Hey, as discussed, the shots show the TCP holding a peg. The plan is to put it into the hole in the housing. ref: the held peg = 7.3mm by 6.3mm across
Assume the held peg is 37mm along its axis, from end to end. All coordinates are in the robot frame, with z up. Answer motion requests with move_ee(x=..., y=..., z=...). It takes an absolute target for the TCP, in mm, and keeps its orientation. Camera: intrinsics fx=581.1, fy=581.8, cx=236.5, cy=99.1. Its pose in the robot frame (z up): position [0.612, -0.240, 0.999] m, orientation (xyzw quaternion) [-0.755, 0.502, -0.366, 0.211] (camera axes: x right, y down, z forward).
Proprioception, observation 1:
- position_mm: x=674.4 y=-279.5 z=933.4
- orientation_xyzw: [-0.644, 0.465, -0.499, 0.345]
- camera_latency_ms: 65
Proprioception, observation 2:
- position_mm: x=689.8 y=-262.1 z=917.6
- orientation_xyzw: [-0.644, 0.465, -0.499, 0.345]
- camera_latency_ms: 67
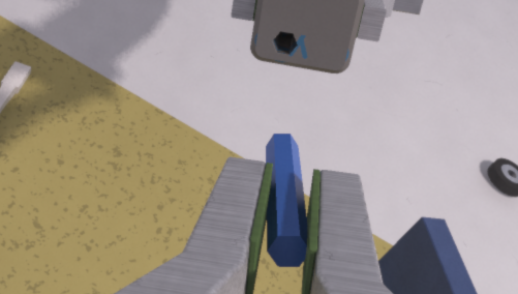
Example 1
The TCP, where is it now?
x=689.8 y=-262.1 z=917.6

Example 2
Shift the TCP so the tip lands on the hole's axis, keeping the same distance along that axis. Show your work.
Now at x=689.8 y=-262.1 z=917.6
Move by x=0.6 y=3.7 z=2.1
x: 689.8 + 0.6 = 690.4
y: -262.1 + 3.7 = -258.4
z: 917.6 + 2.1 = 919.7
So: move_ee(x=690.4, y=-258.4, z=919.7)

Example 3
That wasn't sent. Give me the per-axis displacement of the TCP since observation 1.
x=15.4 y=17.4 z=-15.8
